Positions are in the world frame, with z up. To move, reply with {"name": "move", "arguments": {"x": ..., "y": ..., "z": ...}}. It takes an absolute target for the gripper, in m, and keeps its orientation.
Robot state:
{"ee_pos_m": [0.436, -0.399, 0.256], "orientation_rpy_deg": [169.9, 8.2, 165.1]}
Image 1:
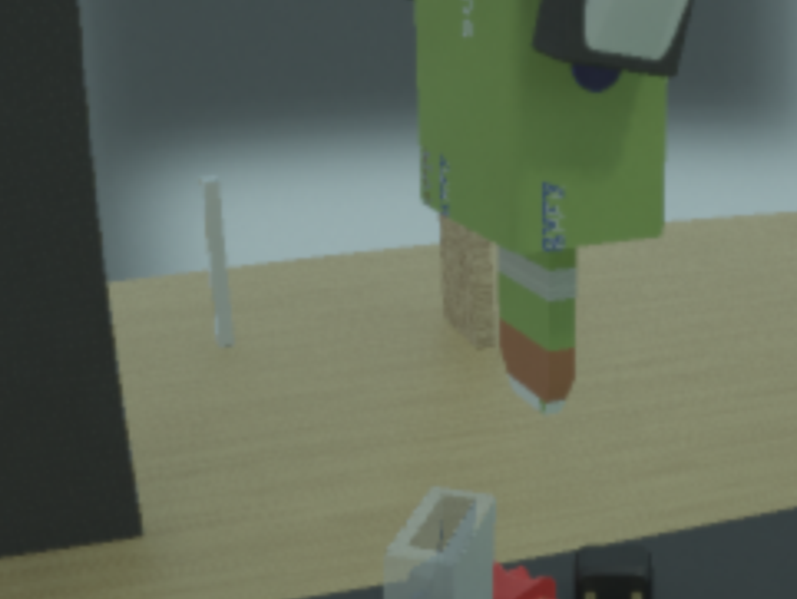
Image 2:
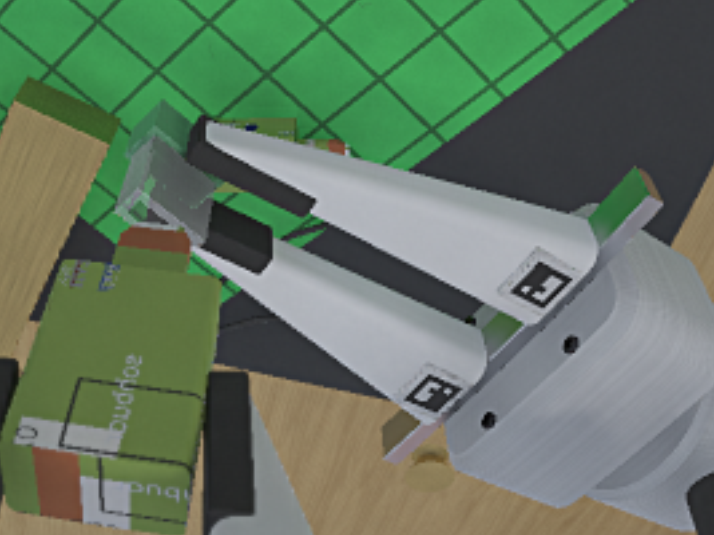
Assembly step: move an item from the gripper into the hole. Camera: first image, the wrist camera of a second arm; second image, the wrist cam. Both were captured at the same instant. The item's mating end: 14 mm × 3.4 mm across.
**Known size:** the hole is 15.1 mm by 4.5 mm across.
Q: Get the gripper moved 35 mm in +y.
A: {"name": "move", "arguments": {"x": 0.436, "y": -0.364, "z": 0.256}}
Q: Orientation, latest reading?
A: [169.9, 8.2, 165.1]
